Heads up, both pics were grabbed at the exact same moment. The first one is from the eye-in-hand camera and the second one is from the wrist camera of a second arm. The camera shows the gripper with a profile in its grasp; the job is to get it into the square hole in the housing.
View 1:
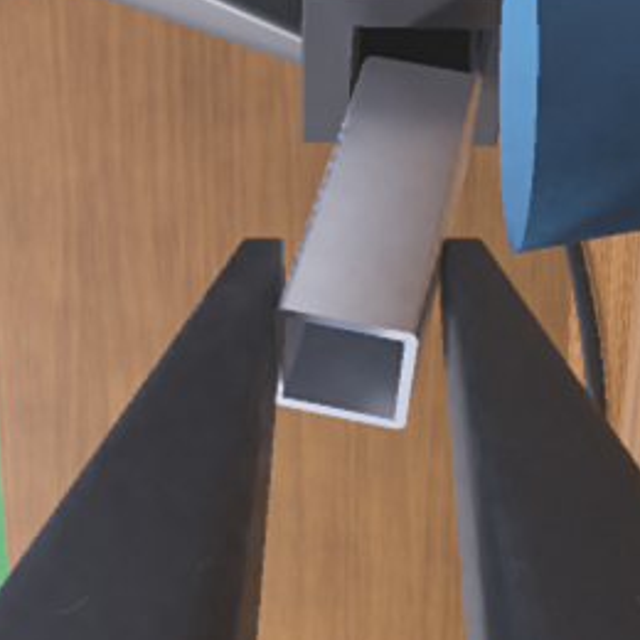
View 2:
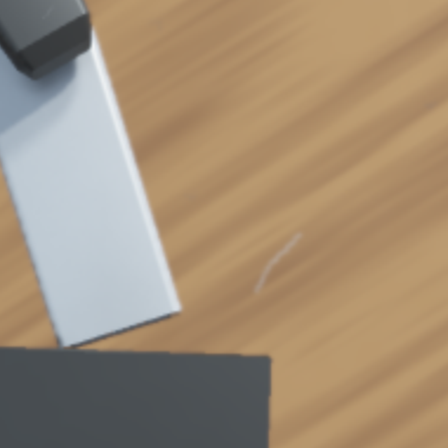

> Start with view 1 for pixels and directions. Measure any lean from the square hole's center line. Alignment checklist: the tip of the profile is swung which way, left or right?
right

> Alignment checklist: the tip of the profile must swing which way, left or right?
left

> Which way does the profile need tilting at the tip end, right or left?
Left

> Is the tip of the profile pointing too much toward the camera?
No

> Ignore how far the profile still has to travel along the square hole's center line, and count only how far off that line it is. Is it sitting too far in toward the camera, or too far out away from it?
Too far out away from it

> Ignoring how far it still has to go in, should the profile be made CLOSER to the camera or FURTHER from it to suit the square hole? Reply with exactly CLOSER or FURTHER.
CLOSER

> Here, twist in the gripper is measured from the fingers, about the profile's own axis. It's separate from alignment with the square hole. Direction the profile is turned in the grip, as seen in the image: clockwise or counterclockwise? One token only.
clockwise

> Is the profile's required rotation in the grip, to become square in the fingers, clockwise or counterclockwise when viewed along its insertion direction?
Counterclockwise
